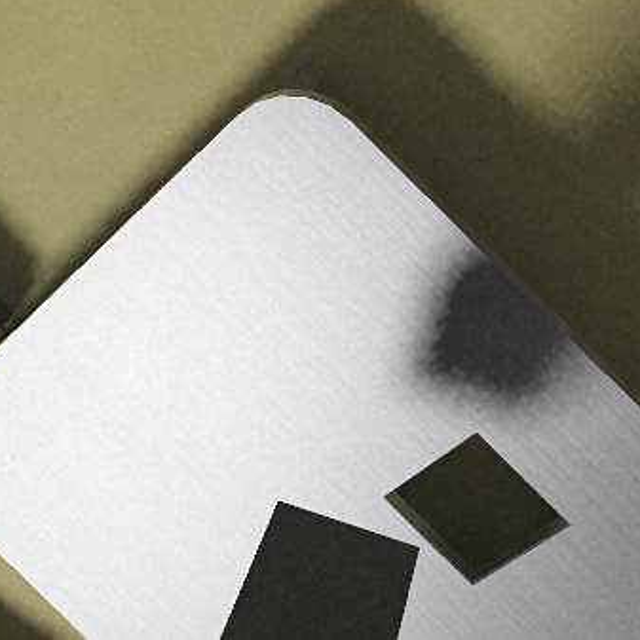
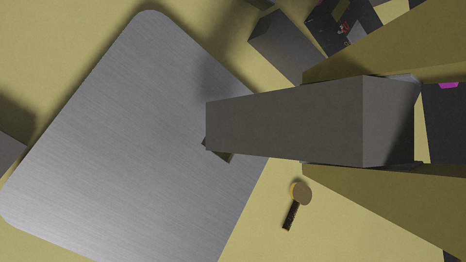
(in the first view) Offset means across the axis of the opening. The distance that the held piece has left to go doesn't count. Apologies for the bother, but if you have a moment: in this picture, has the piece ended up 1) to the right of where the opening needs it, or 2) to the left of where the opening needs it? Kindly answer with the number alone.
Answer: 2
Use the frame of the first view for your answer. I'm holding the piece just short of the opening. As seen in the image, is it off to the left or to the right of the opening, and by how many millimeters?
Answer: To the left, 15 mm
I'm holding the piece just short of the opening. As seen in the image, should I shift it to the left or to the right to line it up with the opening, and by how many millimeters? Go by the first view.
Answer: To the right, 15 mm
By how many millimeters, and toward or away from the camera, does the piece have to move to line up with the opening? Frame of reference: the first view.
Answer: 5 mm away from the camera.
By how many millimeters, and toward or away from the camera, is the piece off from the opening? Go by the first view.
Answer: 5 mm toward the camera.
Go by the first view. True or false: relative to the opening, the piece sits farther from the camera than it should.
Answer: False
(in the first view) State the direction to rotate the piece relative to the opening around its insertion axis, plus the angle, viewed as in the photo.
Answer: clockwise, 33.7°
